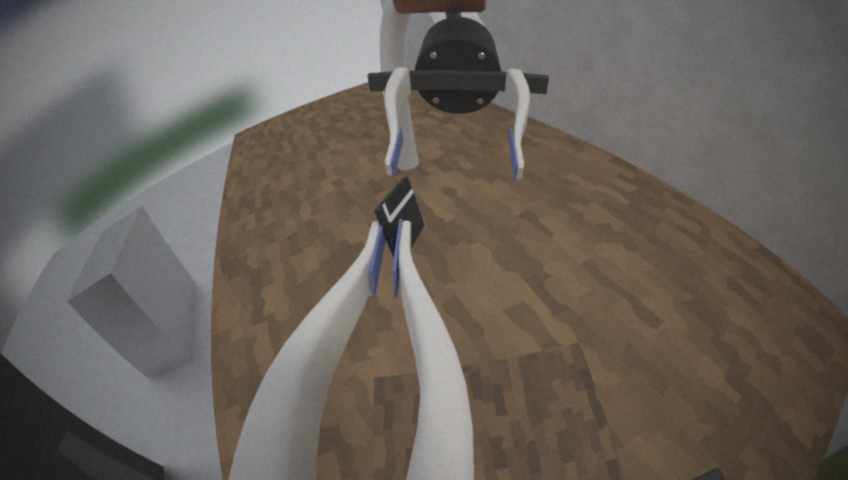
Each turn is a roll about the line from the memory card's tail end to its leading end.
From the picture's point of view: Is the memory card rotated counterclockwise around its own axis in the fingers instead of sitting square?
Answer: Yes
